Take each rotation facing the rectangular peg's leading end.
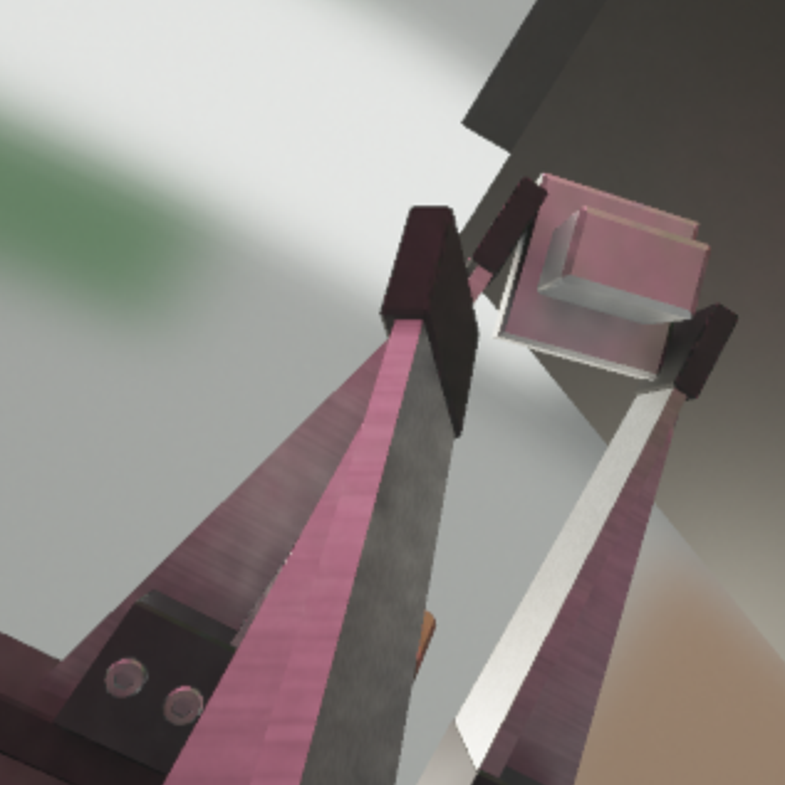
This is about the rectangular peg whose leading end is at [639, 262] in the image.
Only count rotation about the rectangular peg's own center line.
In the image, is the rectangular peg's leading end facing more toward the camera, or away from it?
toward
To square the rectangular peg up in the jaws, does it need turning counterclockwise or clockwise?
clockwise
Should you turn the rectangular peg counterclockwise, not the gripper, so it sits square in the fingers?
no
